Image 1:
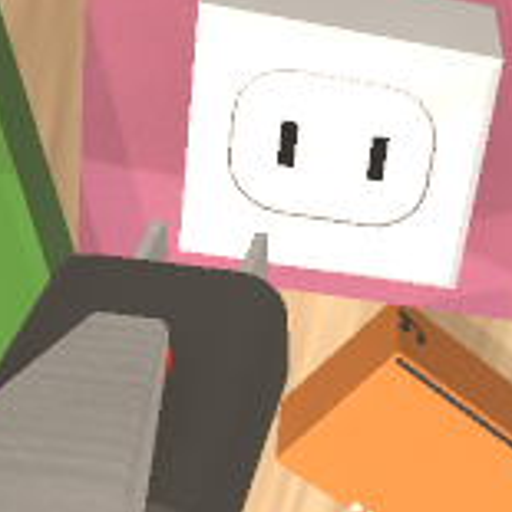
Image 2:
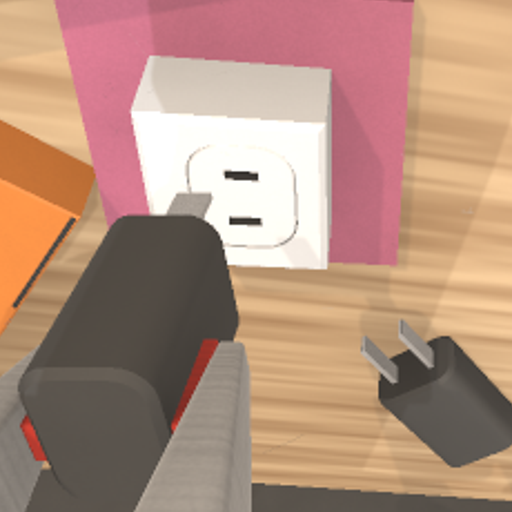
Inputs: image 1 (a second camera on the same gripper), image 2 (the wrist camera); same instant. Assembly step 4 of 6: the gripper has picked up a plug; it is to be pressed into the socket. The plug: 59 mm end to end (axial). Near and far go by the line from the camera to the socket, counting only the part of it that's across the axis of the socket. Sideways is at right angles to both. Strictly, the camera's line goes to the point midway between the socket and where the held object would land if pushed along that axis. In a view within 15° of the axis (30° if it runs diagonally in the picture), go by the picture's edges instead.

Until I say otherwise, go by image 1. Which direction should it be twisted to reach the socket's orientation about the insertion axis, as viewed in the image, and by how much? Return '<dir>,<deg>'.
clockwise,7
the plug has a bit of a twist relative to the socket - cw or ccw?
ccw
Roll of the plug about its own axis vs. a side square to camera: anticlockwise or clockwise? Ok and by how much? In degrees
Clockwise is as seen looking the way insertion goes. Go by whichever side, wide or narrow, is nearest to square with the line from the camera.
Anticlockwise, 22°
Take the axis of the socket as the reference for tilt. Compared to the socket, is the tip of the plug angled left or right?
Right.
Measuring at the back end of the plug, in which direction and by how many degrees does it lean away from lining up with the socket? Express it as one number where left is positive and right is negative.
+8°
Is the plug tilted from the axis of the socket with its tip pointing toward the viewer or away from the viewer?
Toward
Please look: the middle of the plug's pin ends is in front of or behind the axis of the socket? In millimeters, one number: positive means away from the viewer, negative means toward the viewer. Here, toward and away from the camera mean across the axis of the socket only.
+3.9
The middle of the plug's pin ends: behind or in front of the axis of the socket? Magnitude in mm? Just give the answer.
Behind, 3.9 mm
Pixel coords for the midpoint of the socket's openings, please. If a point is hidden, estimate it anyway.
[333, 151]
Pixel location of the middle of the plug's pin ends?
[212, 245]
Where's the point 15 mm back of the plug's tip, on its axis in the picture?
[181, 312]
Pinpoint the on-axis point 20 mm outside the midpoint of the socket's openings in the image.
[328, 217]
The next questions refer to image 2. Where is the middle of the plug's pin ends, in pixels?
[202, 223]
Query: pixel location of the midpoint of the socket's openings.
[243, 199]
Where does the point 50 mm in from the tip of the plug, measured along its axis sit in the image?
[120, 404]
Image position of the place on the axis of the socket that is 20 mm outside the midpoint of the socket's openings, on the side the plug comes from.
[232, 261]
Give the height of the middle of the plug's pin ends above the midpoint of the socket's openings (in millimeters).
25.0 mm
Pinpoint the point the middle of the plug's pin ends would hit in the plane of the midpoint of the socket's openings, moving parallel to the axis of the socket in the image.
[219, 145]
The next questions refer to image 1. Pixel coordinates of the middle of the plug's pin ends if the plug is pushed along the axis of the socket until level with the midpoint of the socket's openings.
[229, 158]
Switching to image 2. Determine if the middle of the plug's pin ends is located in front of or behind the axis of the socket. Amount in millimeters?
In front, 12.8 mm
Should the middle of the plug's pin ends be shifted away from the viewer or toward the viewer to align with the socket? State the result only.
Away
